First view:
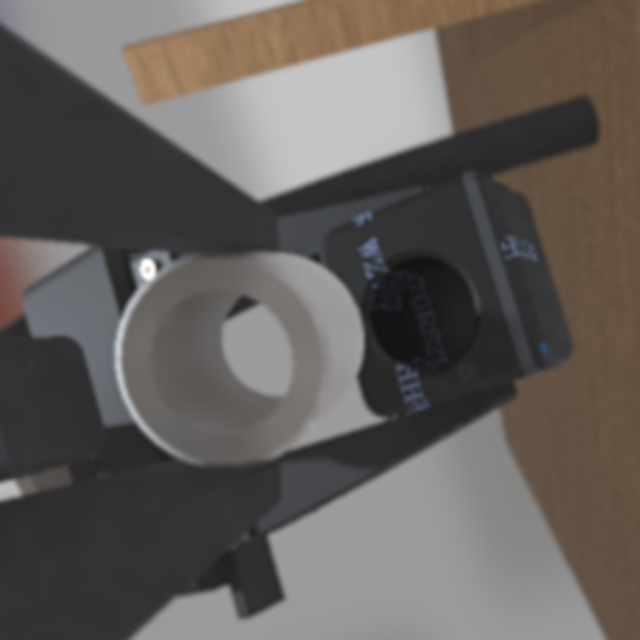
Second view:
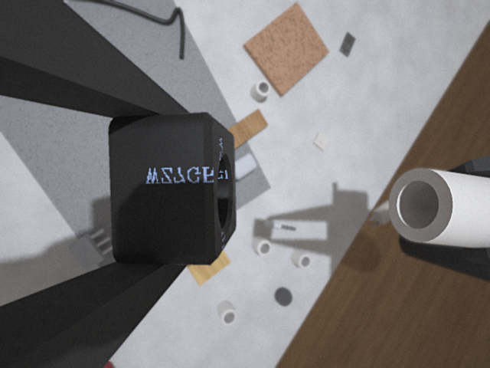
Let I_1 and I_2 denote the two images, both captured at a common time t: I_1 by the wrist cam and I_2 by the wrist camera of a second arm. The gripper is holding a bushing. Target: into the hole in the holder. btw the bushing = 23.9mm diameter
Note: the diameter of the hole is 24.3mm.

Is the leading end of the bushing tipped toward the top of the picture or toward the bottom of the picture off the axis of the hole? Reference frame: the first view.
up
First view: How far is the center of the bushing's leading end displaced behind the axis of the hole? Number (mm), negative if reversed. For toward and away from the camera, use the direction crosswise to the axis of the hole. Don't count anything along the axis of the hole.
-3.9
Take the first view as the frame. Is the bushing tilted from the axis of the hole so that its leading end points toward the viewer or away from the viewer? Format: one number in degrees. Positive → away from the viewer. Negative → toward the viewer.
18
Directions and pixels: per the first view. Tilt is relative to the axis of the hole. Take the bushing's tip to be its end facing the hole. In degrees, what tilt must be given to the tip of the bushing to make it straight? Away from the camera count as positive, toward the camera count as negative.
-18°
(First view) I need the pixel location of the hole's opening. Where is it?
(418,313)
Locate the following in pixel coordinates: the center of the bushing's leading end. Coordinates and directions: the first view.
(277,340)
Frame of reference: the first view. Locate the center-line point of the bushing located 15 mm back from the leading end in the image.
(247,352)
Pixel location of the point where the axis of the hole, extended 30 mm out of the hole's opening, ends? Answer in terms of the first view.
(355,313)
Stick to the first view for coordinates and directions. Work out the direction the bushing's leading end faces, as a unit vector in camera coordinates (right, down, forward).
[0.06, -0.12, 0.99]
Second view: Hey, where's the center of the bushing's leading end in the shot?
(415,204)
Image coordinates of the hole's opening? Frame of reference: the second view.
(226,192)
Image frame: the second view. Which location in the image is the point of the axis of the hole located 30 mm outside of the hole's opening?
(315,191)
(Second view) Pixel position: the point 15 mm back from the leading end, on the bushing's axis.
(455,209)
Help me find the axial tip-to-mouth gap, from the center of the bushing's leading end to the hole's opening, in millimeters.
62.1
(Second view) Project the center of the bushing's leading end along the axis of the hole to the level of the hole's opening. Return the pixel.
(228,205)
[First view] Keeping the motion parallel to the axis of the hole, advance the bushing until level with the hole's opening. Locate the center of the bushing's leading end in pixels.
(436,330)
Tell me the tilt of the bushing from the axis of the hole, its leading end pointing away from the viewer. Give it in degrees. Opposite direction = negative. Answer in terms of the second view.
-17
